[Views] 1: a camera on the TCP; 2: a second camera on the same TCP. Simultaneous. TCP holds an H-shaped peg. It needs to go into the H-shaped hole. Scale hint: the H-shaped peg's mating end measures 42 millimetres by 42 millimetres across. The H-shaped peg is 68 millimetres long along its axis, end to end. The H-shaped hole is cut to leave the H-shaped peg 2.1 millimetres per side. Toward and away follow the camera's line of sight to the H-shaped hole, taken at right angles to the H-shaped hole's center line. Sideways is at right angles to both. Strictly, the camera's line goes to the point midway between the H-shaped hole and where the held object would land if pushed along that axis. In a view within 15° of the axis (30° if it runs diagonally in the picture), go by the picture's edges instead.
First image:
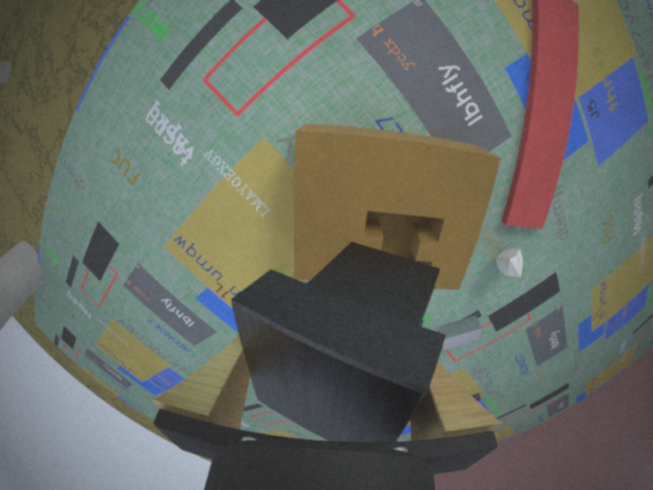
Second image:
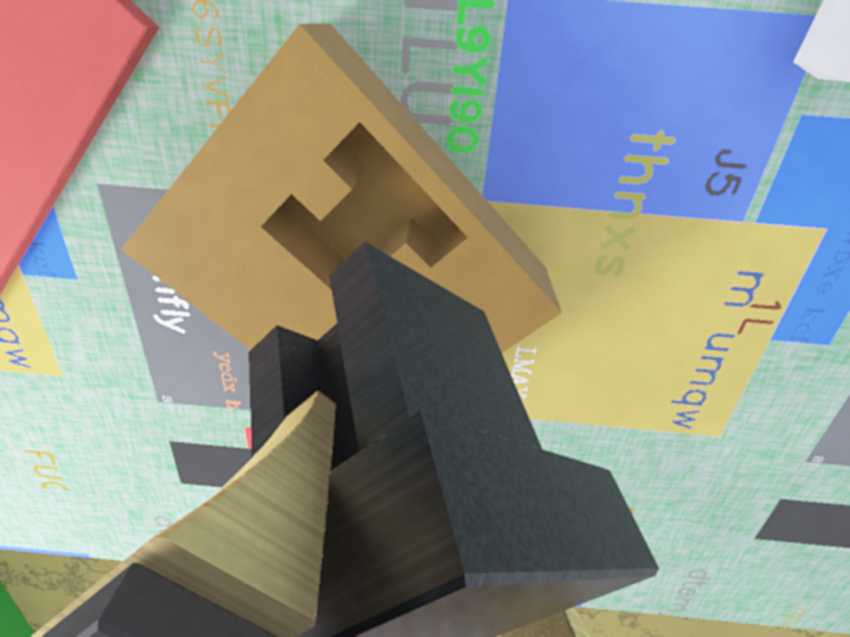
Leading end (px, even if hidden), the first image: [388, 290]
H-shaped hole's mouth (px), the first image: [400, 249]
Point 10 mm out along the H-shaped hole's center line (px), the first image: [402, 258]
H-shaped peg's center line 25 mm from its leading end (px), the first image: [367, 322]
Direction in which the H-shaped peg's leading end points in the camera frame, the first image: [0.50, -0.41, 0.76]
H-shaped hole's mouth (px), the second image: [363, 232]
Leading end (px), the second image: [370, 326]
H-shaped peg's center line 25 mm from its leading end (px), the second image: [390, 414]
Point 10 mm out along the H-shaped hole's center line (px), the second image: [357, 244]
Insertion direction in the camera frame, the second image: [0.06, -0.51, 0.86]
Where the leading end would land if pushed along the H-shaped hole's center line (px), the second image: [389, 259]
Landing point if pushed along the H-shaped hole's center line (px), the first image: [380, 247]
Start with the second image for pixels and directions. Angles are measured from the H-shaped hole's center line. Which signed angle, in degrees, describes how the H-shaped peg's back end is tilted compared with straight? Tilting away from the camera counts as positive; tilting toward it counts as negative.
+13°
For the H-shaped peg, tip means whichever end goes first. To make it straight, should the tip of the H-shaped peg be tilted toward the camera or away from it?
The tip should be tilted 13° away from the camera.
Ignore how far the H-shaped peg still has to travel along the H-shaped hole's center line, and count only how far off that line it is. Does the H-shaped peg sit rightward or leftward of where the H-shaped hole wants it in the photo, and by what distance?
Rightward, 10.8 mm
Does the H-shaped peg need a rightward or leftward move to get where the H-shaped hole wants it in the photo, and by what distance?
Leftward, 10.8 mm
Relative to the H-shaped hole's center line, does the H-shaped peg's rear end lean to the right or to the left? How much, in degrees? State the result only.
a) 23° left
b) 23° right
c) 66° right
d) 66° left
b
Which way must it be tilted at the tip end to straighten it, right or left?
right
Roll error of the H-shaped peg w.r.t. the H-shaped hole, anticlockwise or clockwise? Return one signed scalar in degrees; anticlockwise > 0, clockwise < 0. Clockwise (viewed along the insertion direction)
2
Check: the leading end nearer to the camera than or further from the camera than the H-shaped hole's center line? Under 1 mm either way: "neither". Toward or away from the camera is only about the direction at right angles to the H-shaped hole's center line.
Further
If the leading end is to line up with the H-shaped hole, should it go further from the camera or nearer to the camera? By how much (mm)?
5.8 mm nearer
